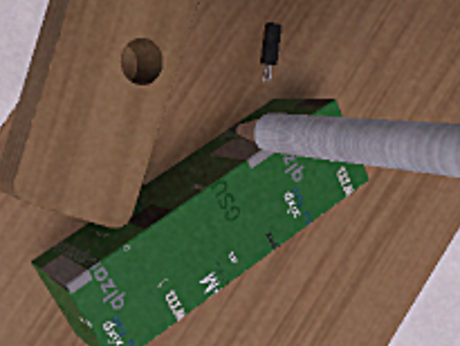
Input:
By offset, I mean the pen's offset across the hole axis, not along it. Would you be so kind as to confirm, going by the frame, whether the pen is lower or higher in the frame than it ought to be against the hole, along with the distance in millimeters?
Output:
Lower, 21.4 mm

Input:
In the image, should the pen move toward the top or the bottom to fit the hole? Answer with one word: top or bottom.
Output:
top

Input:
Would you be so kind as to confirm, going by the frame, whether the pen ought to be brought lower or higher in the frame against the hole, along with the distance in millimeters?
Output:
Higher, 21.4 mm

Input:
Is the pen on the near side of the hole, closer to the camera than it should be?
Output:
Yes

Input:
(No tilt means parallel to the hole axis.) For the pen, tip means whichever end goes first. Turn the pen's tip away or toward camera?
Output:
away
